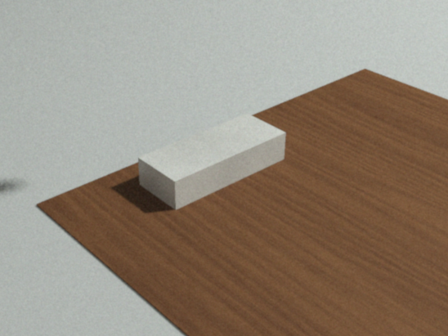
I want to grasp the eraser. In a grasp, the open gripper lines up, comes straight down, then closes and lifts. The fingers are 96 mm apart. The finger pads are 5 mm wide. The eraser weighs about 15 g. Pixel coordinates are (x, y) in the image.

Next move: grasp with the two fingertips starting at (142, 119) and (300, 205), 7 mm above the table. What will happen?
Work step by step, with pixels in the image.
Way in: clear.
The fingers overlap it by 6 mm from their tips.
Width at the pads: 23 mm
Once gripped, the pads press on it head-on.
Weight: about 15 g
Center of mass: (213, 158), 1 mm horizontally from the middle of where it's gripped
The pads can hold that.
Answer: It's held firmly, and lifts cleanly.
